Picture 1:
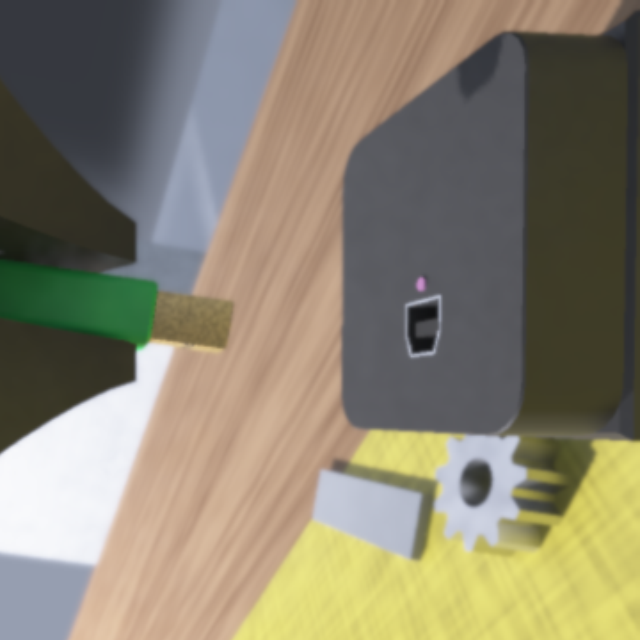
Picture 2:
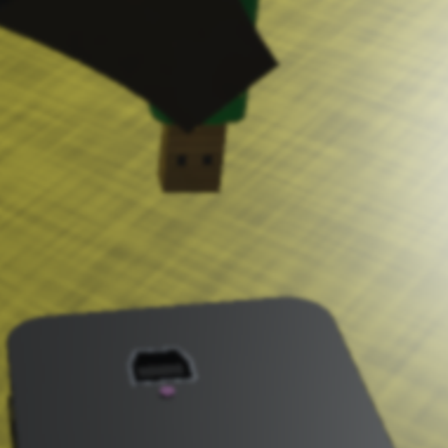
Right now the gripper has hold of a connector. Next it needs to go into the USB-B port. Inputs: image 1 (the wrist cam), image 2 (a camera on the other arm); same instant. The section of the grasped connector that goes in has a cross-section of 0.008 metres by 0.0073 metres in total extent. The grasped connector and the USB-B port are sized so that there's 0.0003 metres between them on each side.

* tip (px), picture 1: (225, 328)
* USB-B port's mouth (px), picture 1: (422, 327)
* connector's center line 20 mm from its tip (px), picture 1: (100, 310)
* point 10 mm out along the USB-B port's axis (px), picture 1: (360, 327)
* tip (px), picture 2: (186, 179)
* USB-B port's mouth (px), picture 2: (160, 365)
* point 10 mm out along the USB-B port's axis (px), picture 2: (157, 305)
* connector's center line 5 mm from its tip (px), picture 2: (189, 149)
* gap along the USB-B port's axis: 30 mm
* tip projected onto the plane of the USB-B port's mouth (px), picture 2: (194, 363)
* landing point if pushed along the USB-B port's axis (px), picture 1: (405, 330)

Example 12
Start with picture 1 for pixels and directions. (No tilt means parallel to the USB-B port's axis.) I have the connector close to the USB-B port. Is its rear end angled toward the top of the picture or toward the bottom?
Top

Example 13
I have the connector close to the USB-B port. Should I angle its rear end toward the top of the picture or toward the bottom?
Bottom

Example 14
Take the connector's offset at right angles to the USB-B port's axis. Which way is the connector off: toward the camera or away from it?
Away from the camera, 5 mm.

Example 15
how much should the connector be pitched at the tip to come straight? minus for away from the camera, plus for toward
-7°

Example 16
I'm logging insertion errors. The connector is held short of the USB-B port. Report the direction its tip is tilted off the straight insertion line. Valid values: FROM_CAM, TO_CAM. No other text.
TO_CAM
